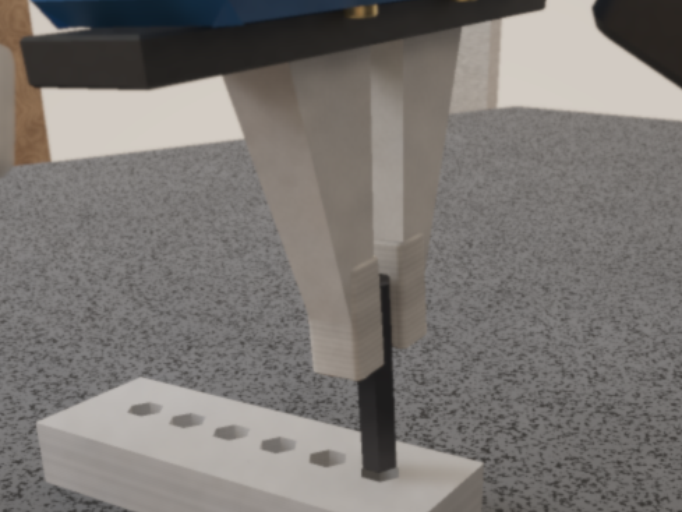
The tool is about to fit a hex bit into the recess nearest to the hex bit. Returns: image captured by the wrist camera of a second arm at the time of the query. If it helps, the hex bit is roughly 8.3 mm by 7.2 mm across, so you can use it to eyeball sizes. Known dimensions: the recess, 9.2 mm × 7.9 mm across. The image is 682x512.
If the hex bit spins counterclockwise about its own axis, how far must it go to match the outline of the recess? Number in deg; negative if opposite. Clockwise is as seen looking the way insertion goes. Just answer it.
0

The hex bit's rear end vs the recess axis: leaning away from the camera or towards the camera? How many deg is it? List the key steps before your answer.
Bottom at (379, 464)
20 mm back along its center line: (375, 378)
If it were straight, that would be at (380, 375)
The difference has a component of 2.9 px towards the camera
At about 1.78 px/mm, that's 2.9 / 1.78 = 1.6 mm
Its rear end leans asin(1.6 / 20) = 5° that way, so its bottom points away from the camera
Answer: Towards, 5°
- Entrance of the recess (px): (380, 472)
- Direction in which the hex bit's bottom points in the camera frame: [0.04, 0.86, 0.51]
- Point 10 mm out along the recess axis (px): (380, 429)
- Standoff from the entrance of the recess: 1.9 mm
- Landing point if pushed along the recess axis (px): (379, 472)
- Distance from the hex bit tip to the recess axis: 0.1 mm
